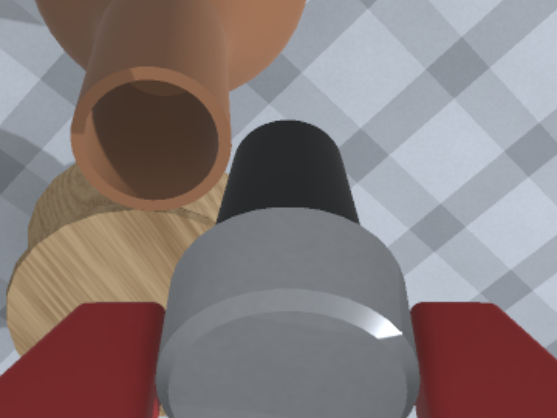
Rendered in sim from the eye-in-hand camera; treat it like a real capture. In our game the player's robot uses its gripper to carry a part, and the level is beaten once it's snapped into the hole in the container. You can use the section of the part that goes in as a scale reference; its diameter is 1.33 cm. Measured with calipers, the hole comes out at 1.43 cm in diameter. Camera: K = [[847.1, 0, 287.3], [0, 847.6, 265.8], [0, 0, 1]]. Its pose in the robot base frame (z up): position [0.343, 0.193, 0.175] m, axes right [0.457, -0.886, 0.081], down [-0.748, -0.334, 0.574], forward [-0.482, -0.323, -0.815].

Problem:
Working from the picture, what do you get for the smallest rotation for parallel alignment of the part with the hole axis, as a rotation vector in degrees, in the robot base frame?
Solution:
[2, 6, 0]

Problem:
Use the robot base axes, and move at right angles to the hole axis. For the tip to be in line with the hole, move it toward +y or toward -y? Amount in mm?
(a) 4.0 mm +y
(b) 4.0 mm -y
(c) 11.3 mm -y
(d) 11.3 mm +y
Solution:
d

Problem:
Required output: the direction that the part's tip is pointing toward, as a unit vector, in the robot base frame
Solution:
[0.11, -0.04, -0.99]

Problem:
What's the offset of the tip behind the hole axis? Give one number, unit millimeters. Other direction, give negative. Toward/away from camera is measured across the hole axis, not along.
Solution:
-2.4

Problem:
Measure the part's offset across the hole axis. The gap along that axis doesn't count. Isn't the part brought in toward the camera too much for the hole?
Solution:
Yes

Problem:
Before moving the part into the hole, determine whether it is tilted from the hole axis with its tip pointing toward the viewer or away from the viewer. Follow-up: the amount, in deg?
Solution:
toward, 4.5°

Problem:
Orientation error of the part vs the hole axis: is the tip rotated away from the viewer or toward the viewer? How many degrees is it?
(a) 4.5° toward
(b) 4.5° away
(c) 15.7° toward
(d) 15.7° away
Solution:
a

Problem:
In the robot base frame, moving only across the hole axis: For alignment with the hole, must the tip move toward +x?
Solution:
no

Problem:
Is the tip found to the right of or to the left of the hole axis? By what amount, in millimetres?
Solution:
right, 13.7 mm

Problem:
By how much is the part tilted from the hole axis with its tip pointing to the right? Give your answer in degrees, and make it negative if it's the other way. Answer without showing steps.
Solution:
4.5

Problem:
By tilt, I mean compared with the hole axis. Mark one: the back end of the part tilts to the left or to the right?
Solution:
left
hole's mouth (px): [151, 142]
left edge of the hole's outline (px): [84, 143]
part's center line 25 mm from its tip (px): [287, 353]
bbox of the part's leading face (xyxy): [233, 120, 342, 211]

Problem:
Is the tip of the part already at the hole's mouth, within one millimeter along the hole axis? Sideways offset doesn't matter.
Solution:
no
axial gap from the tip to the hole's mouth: 10.5 mm
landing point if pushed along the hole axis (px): [279, 120]
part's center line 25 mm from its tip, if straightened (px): [315, 333]
